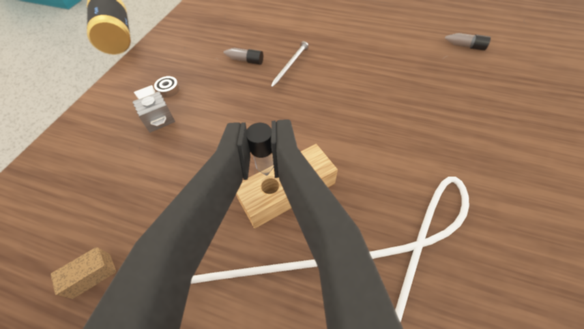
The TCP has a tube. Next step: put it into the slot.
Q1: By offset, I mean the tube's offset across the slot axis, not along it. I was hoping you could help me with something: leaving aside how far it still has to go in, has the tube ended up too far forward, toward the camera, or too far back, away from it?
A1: back

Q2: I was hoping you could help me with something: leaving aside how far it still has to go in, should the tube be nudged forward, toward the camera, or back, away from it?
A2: forward

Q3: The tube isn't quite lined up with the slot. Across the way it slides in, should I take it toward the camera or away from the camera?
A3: toward
